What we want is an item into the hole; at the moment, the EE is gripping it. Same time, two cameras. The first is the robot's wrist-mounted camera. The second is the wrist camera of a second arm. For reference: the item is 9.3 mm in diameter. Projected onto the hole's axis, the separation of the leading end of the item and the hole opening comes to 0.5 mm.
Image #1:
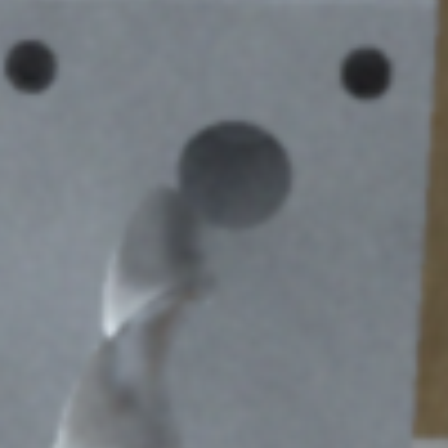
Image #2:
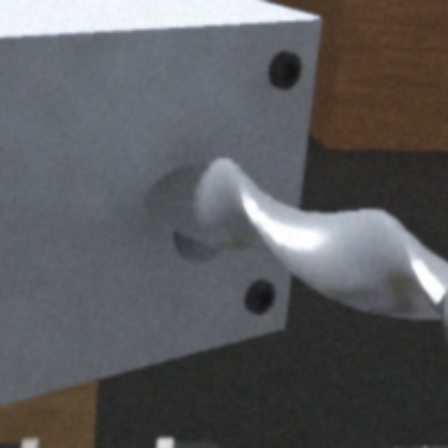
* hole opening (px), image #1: (234, 176)
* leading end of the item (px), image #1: (176, 232)
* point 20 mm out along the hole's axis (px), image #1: (224, 278)
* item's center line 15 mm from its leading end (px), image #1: (152, 322)
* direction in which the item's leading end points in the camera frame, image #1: [0.09, -0.61, 0.78]
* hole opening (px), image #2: (206, 222)
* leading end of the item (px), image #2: (178, 187)
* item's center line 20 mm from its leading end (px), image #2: (295, 231)
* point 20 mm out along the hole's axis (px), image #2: (331, 279)
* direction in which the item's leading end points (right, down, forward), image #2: [-0.62, -0.31, 0.72]
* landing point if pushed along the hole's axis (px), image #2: (175, 185)
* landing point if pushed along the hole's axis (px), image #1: (177, 230)
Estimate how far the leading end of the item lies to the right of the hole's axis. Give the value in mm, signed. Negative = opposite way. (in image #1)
-4
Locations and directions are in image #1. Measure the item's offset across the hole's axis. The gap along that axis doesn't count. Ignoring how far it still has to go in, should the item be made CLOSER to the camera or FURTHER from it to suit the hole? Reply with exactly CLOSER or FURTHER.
CLOSER
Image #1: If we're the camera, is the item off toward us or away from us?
away from us
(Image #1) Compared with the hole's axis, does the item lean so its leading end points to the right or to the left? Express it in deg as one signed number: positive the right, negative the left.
3
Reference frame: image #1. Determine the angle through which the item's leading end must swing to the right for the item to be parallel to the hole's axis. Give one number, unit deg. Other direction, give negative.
-3
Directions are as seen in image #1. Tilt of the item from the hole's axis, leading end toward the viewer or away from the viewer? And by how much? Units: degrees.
5° toward
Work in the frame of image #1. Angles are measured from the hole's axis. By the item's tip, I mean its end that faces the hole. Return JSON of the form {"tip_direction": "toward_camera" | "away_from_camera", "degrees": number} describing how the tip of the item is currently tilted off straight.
{"tip_direction": "toward_camera", "degrees": 5}
